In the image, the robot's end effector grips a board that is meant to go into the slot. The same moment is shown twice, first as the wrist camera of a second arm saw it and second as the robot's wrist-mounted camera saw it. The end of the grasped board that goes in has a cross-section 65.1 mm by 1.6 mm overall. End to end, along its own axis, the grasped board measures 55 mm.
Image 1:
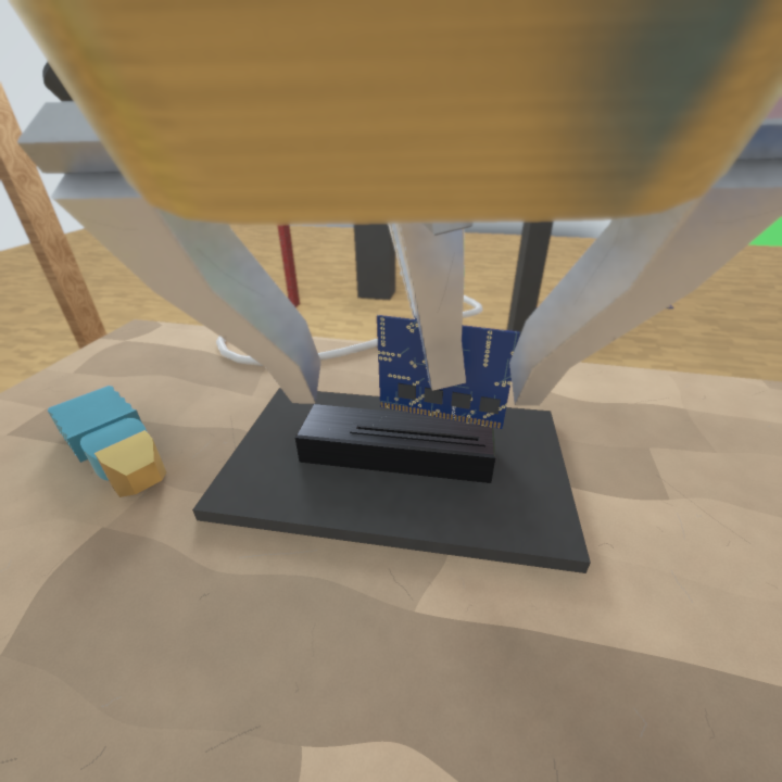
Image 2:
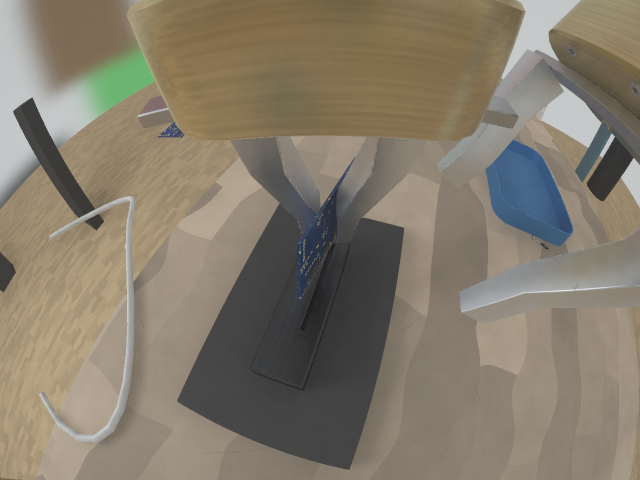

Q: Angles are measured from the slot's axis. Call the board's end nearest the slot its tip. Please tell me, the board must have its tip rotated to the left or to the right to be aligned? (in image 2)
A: To the right.
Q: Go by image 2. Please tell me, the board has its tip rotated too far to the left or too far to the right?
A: Too far to the left.
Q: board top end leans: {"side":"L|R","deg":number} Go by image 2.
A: {"side":"R","deg":2.8}
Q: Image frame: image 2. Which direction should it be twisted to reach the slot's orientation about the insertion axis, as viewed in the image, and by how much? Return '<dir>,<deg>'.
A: counterclockwise,7.9
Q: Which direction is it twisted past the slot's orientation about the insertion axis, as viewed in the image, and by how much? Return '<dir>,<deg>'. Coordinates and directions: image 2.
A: clockwise,7.9
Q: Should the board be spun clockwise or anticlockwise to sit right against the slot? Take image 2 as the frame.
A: anticlockwise
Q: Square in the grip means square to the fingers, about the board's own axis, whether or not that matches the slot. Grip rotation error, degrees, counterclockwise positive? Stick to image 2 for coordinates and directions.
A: -23.5°
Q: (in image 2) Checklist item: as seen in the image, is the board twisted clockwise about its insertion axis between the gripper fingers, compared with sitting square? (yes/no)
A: Yes
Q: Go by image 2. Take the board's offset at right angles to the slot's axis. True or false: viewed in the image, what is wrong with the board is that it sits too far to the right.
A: True
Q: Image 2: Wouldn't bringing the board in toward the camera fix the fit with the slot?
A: Yes
